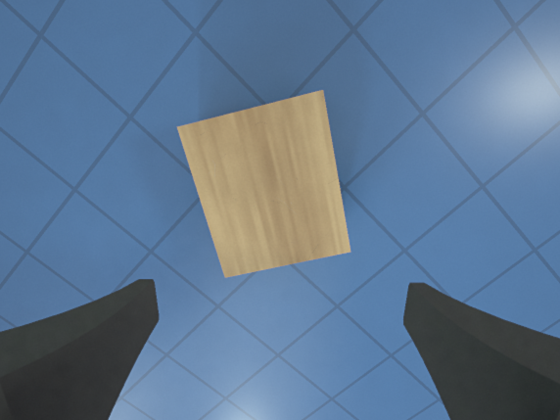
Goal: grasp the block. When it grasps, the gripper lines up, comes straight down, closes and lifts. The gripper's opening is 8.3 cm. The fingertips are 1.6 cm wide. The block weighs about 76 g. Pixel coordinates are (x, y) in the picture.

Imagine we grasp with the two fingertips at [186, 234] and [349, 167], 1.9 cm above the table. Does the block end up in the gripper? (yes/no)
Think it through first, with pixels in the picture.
Way in: clear.
The fingers overlap it by 1.4 cm from their tips.
Width at the pads: 6.1 cm
Once gripped, the pads press on it about 10° from head-on.
Weight: about 76 g
Center of mass: [270, 186], 0.6 cm horizontally from the middle of where it's gripped
The pads can hold that.
Answer: yes
